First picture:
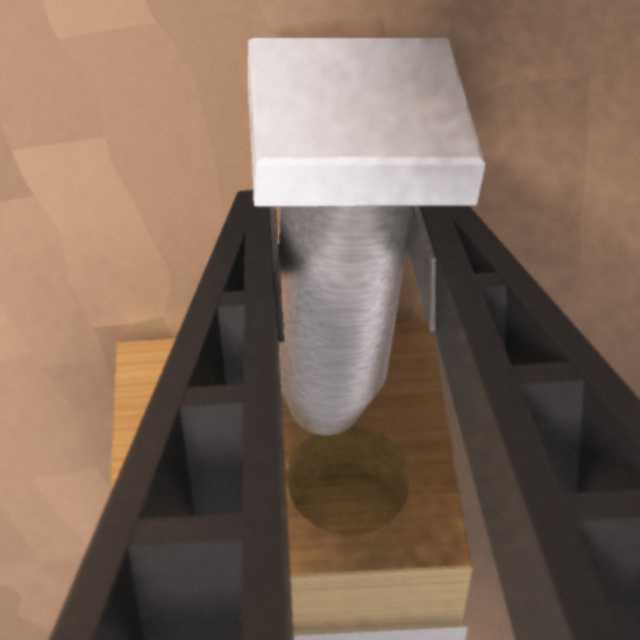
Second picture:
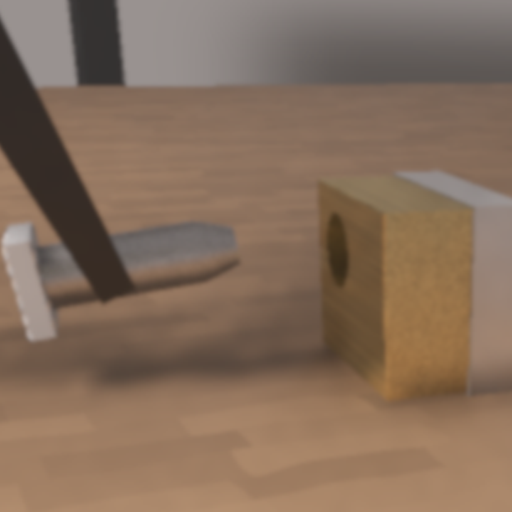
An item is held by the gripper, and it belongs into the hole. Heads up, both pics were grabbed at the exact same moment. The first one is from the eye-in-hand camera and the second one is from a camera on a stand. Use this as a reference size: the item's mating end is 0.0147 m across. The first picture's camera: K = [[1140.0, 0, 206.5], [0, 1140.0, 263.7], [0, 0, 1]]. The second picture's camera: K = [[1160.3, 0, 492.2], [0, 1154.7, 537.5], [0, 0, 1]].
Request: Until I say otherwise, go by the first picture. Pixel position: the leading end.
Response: (324, 408)

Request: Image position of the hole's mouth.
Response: (348, 477)

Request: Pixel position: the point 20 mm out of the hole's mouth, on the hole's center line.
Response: (347, 410)

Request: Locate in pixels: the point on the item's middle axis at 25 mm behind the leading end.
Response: (339, 273)

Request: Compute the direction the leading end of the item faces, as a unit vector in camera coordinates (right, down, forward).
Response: [0.00, 0.72, 0.69]

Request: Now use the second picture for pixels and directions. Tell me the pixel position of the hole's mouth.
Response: (337, 250)

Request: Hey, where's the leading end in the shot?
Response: (236, 245)

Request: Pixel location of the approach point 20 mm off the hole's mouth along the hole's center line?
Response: (259, 254)

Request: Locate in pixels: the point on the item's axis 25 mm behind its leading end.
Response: (130, 263)

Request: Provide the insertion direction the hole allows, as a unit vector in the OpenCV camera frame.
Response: [0.91, -0.15, 0.38]

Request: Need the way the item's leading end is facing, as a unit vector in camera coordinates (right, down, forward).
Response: [0.95, -0.23, 0.23]

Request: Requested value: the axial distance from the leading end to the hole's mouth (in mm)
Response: 26.2

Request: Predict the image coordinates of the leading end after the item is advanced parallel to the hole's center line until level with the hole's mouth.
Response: (340, 240)

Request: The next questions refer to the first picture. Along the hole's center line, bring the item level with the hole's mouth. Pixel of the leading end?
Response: (328, 498)

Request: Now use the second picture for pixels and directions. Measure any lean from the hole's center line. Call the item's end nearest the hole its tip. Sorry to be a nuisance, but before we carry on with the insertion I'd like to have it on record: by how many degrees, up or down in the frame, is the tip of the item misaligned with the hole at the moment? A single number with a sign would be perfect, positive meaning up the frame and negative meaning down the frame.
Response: +7°

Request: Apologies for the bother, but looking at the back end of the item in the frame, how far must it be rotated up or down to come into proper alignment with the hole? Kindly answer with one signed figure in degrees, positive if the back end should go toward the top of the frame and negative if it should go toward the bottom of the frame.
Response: +7°

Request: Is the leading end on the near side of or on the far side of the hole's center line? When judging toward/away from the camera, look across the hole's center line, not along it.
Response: near side

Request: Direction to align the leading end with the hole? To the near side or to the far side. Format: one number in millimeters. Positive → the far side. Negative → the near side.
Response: 3.8

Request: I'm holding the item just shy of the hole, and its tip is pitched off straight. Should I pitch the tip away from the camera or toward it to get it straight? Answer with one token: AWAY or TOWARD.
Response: AWAY

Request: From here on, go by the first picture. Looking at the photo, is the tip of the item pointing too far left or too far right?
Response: It's pointing too far left.

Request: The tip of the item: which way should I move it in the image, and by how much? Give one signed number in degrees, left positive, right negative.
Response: -6°

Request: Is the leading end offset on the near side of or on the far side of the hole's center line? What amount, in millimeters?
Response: 3.3 mm to the near side

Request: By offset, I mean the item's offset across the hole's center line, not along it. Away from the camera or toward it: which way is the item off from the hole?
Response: toward
